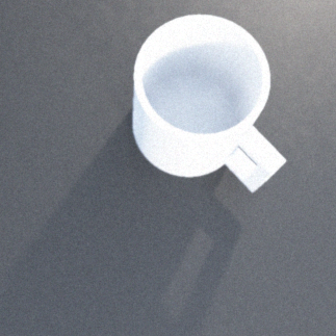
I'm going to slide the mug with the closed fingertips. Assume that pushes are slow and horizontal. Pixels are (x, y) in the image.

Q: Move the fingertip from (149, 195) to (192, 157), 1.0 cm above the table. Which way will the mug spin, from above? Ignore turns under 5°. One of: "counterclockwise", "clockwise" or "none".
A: counterclockwise
